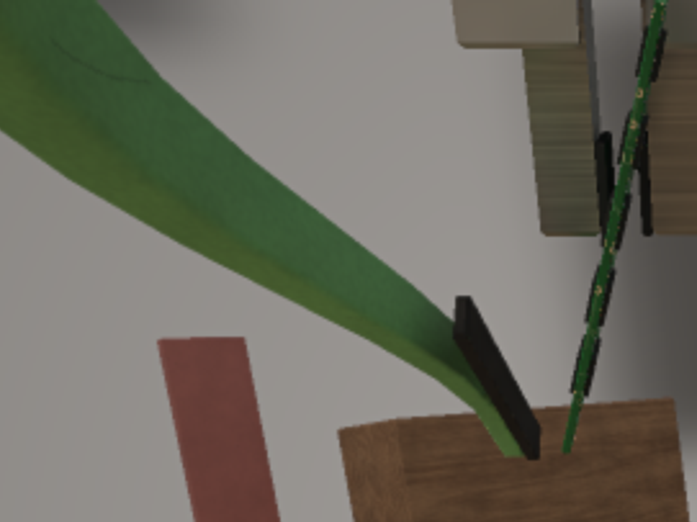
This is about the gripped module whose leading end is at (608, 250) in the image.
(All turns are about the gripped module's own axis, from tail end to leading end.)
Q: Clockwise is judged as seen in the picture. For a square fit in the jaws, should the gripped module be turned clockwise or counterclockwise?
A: counterclockwise
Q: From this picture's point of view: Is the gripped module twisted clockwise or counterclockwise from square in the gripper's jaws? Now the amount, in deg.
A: clockwise, 16°
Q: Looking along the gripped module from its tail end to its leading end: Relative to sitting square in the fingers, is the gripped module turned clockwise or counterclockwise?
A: counterclockwise
